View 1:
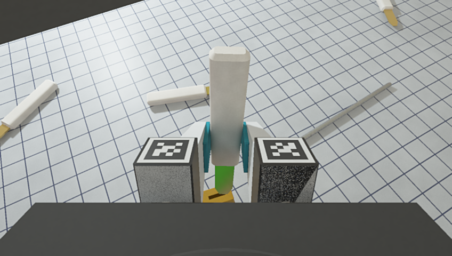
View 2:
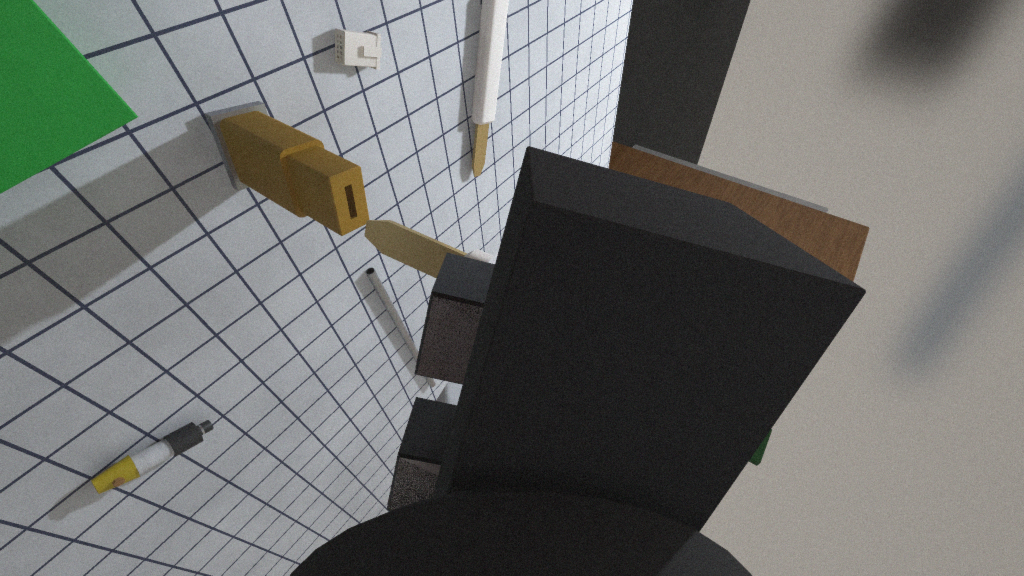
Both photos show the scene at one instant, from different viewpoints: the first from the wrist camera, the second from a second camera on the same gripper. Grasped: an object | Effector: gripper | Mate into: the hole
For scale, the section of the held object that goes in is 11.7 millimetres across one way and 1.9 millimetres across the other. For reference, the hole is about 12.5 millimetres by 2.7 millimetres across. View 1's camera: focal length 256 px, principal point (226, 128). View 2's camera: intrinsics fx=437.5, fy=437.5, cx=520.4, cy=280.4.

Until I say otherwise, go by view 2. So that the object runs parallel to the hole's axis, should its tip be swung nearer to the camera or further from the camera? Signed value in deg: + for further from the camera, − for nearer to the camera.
13
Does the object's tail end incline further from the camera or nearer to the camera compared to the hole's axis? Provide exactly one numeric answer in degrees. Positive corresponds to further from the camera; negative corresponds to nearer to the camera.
13
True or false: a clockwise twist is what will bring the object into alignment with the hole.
False
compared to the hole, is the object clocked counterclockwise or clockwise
clockwise
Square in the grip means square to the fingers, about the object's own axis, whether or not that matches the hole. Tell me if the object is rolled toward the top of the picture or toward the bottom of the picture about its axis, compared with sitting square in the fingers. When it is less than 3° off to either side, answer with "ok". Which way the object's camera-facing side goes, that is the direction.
ok
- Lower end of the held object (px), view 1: (223, 193)
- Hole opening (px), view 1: (216, 195)
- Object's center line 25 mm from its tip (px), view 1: (224, 172)
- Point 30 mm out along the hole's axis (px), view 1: (214, 181)
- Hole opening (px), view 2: (351, 202)
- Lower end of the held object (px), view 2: (366, 228)
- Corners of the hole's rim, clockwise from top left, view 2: (344, 187), (351, 184), (357, 216), (350, 219)
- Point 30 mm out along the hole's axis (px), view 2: (414, 236)
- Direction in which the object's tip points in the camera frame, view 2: [-0.90, -0.40, 0.18]
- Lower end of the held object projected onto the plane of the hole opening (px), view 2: (345, 216)
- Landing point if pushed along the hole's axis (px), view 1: (223, 197)
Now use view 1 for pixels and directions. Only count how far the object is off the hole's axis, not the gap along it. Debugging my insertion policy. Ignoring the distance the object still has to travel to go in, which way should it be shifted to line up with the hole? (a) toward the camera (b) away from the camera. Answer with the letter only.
b
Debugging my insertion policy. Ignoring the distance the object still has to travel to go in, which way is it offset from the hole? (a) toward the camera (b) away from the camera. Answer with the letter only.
a
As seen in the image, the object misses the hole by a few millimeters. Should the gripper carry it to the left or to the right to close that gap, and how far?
To the left, 4.7 mm
